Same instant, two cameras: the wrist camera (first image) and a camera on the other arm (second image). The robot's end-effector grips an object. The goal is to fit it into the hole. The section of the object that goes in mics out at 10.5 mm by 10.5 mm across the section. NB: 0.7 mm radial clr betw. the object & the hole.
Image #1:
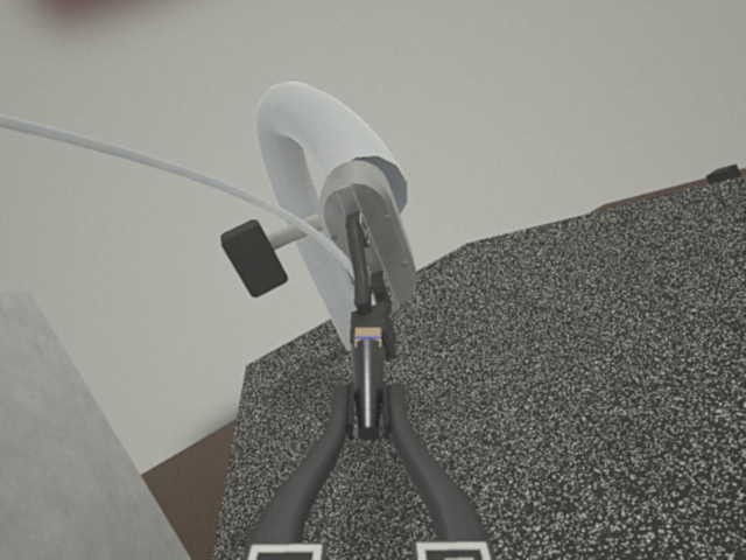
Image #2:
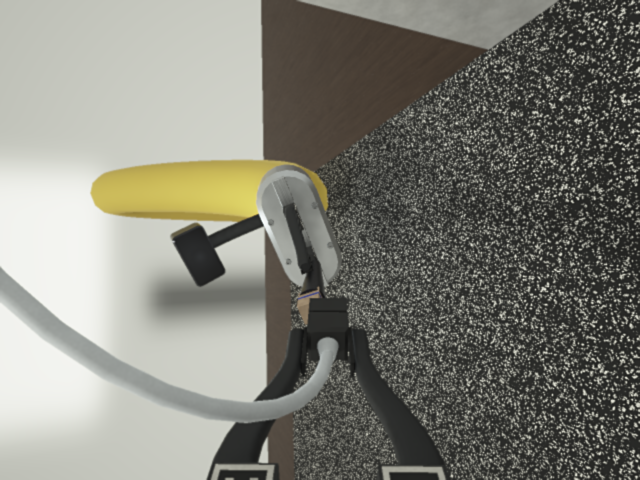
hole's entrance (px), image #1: (373, 350)
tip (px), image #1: (368, 337)
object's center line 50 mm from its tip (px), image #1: (368, 432)
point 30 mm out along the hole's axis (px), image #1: (374, 401)
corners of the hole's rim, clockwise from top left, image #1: (355, 343), (382, 335), (391, 356), (365, 363)
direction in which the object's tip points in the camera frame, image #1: [-0.01, -0.49, 0.87]
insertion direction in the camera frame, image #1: [-0.01, -0.49, 0.87]
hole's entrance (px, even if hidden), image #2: (327, 312)
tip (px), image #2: (311, 312)
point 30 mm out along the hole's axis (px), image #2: (327, 281)
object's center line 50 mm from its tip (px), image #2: (315, 265)
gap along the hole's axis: 0.000 m
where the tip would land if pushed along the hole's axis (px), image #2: (311, 313)
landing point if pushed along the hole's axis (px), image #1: (368, 337)

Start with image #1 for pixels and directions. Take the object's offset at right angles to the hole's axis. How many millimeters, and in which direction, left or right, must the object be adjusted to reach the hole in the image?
2 mm, right

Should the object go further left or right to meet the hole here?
right

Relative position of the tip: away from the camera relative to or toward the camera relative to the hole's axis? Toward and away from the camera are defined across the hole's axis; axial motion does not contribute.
toward

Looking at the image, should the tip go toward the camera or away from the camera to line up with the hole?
away

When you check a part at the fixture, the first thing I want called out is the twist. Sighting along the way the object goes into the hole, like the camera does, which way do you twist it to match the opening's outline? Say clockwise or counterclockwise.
counterclockwise
